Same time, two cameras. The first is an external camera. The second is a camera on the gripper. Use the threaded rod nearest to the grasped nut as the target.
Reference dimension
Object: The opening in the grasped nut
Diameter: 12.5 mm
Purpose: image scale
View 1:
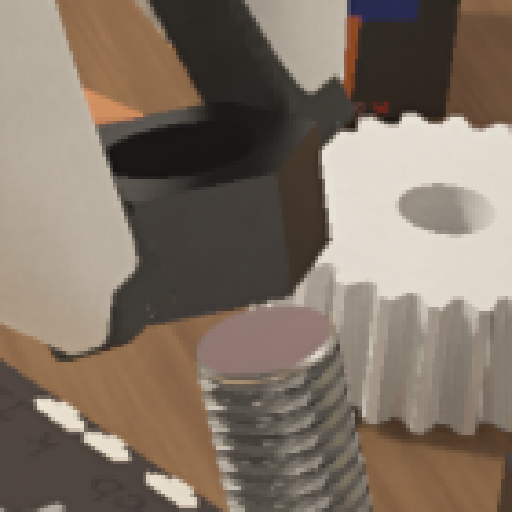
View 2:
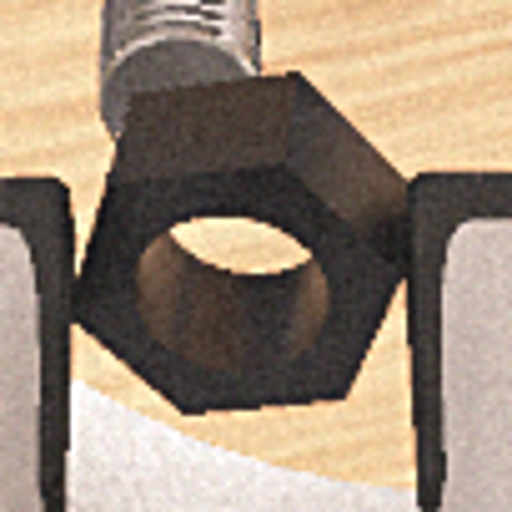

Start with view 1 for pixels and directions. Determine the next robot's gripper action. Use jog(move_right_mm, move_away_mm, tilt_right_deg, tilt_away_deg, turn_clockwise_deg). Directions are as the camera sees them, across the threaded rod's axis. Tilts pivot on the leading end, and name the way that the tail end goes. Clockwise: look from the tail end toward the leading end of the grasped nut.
jog(4.2, 2.7, -4, -7, 0)
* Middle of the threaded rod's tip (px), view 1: (264, 339)
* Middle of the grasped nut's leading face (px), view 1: (195, 273)
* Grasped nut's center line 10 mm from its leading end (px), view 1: (178, 152)
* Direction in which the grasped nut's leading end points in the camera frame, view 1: [0.15, 0.88, 0.45]
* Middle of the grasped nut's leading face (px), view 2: (248, 199)
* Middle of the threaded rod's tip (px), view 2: (180, 105)
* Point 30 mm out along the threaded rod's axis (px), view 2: (178, 397)
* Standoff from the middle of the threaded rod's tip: 8.5 mm
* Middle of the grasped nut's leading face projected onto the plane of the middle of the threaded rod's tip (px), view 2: (245, 127)
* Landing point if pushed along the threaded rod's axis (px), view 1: (216, 366)
